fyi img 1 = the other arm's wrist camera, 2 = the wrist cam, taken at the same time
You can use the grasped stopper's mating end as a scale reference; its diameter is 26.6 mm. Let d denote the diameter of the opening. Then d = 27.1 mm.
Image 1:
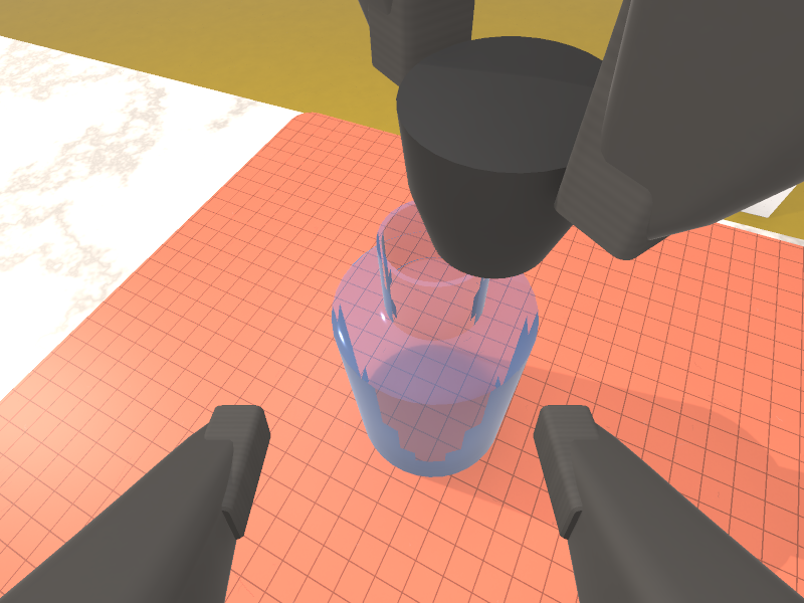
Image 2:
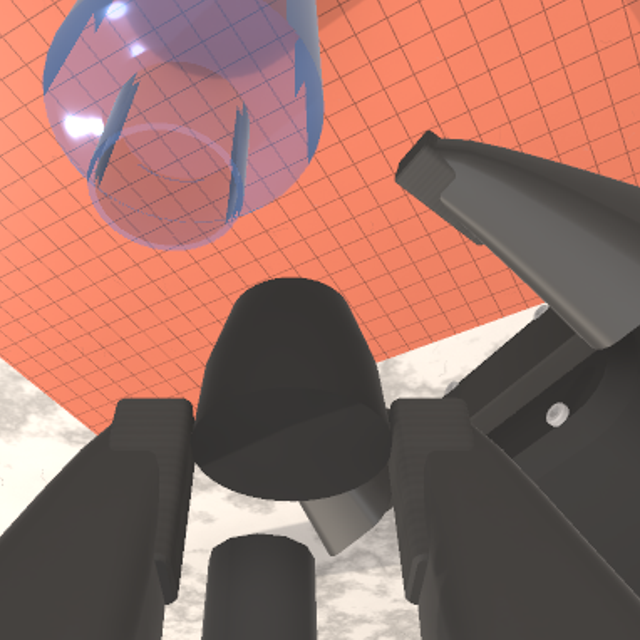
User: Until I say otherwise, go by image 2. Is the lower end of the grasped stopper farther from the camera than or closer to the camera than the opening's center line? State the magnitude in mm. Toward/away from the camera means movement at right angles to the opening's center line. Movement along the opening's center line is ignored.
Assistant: Farther, 3 mm
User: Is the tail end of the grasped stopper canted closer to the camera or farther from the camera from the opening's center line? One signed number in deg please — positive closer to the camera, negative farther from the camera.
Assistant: -1
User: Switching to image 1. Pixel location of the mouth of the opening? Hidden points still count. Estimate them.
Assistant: (435, 238)
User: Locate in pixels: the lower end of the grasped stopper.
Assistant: (490, 230)
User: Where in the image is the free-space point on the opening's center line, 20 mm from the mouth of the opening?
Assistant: (437, 174)
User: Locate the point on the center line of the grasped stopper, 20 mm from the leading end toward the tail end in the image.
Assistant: (506, 125)
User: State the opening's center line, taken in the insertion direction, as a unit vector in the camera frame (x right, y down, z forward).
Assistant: [0.04, 0.56, 0.83]
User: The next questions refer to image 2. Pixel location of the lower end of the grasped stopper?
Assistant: (291, 320)
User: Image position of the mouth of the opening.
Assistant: (166, 191)
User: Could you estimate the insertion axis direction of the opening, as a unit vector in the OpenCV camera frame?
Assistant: [0.00, -0.63, 0.78]
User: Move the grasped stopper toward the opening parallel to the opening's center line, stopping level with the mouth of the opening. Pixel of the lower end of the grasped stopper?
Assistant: (291, 219)
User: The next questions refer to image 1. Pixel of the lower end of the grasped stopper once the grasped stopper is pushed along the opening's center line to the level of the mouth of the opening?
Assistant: (475, 318)
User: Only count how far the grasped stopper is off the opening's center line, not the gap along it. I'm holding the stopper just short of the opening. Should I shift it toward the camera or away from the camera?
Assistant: I should shift it away from the camera.
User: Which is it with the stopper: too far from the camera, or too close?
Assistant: Too close to the camera, 22 mm.
